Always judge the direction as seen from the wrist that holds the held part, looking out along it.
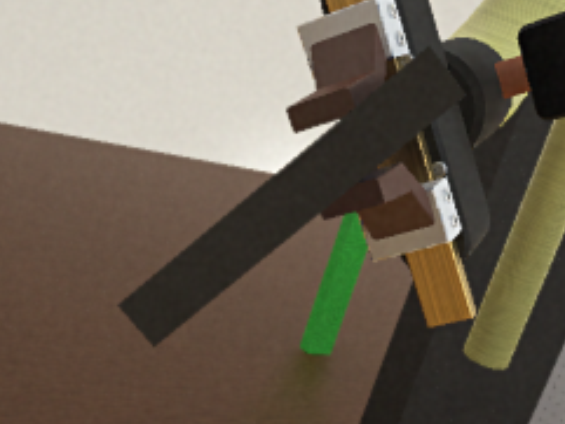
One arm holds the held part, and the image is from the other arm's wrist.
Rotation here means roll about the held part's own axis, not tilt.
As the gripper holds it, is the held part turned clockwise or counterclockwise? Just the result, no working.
Clockwise
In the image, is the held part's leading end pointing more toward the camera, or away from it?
Toward
